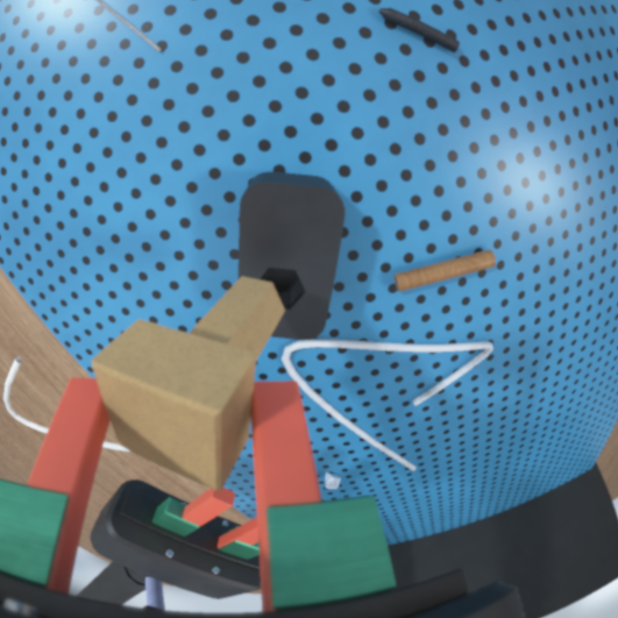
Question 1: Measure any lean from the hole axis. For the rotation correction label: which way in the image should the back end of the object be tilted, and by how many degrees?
Right, 14°

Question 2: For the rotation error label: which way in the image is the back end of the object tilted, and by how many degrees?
Left, 14°

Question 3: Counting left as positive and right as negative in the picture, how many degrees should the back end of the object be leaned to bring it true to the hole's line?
-14°

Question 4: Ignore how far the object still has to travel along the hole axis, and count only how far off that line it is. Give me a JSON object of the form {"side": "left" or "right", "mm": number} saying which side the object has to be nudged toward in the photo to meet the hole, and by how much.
{"side": "right", "mm": 9.7}

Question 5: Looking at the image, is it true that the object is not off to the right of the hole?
Yes

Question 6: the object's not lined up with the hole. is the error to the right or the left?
to the left

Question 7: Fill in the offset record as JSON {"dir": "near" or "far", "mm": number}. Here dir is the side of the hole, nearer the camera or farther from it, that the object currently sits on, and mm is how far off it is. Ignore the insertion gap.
{"dir": "near", "mm": 7.0}

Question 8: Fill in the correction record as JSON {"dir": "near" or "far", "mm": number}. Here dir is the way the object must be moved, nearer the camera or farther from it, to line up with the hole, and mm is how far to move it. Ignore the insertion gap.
{"dir": "far", "mm": 7.0}
